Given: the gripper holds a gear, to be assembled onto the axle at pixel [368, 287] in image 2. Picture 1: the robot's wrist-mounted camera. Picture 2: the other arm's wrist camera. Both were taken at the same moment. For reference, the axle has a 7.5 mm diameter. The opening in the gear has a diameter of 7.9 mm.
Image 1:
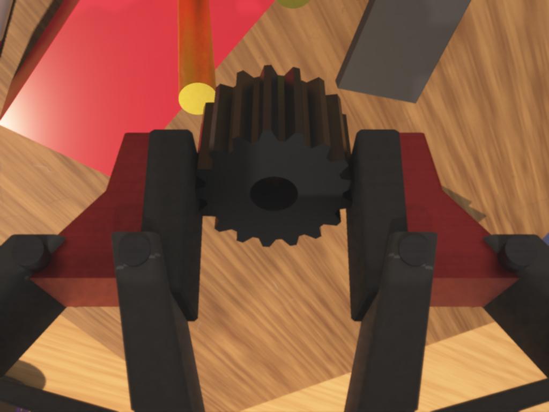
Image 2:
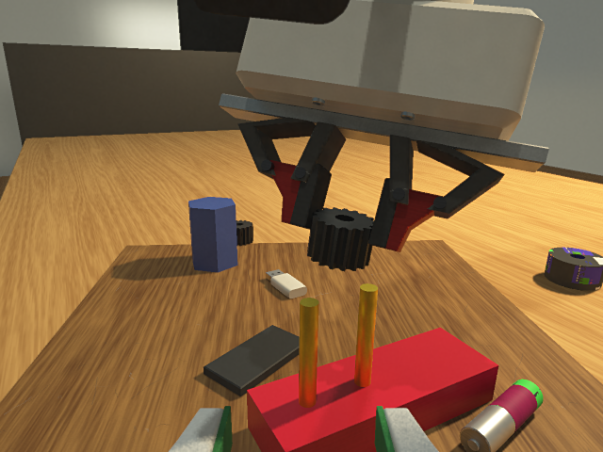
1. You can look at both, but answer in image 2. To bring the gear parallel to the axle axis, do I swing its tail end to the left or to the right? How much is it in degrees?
left, 6°

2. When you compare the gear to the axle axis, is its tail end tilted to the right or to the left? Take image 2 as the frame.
right

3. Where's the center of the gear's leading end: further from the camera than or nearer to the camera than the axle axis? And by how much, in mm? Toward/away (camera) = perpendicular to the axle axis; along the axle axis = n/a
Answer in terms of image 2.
further, 2.1 mm

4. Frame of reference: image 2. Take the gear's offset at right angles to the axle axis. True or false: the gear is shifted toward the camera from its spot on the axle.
False
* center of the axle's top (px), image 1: (198, 99)
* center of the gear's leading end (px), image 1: (274, 127)
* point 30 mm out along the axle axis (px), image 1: (203, 207)
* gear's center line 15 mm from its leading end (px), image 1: (273, 183)
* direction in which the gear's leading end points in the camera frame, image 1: [0.00, -0.71, 0.70]
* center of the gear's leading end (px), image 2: (338, 257)
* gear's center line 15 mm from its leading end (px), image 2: (343, 223)
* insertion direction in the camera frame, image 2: [-0.02, 0.95, 0.32]
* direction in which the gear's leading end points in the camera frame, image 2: [-0.12, 0.93, 0.35]
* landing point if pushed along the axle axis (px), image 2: (337, 283)
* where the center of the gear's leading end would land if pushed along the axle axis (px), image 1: (267, 89)

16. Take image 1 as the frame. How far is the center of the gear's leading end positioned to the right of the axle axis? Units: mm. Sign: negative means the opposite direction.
13.6

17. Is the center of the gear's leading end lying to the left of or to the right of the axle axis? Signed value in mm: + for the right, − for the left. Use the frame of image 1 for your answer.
13.6
